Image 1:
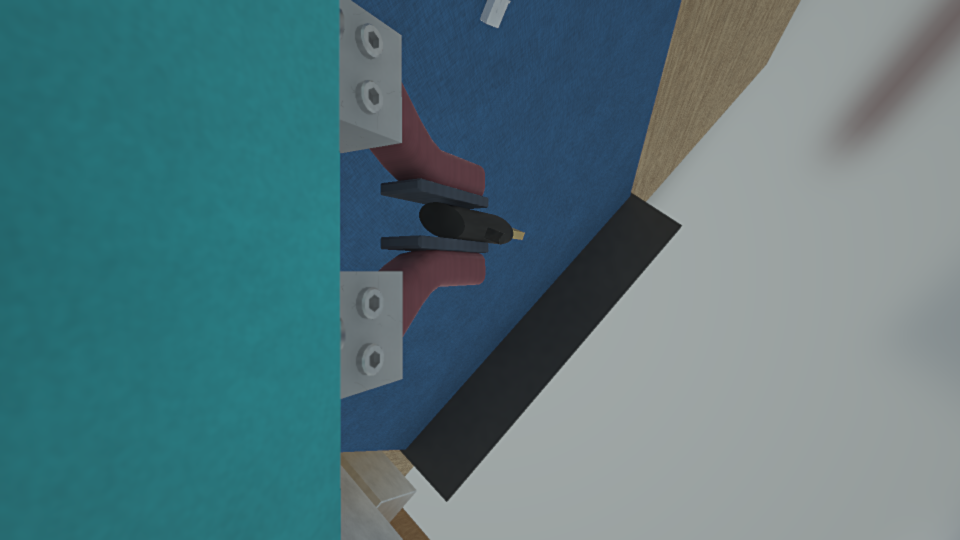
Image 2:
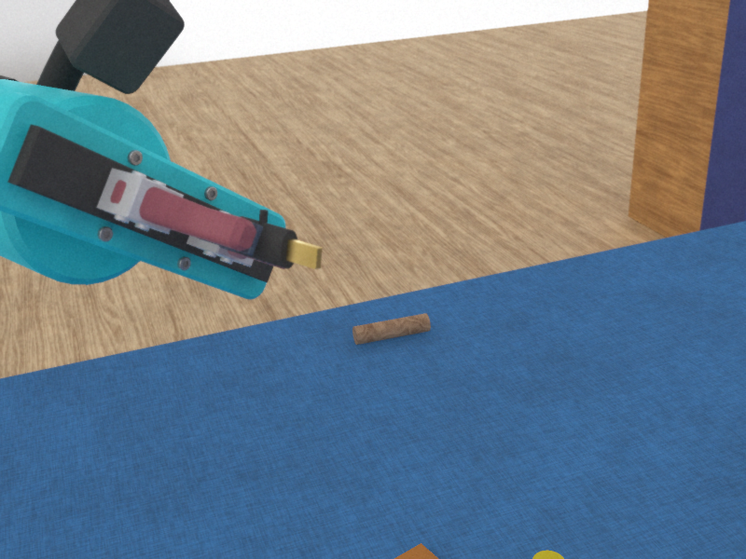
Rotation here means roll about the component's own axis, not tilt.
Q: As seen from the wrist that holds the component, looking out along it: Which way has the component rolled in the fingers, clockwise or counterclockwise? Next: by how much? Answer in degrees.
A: clockwise, 22°

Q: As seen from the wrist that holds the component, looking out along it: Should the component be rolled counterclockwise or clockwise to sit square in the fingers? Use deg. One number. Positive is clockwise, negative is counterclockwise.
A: -22
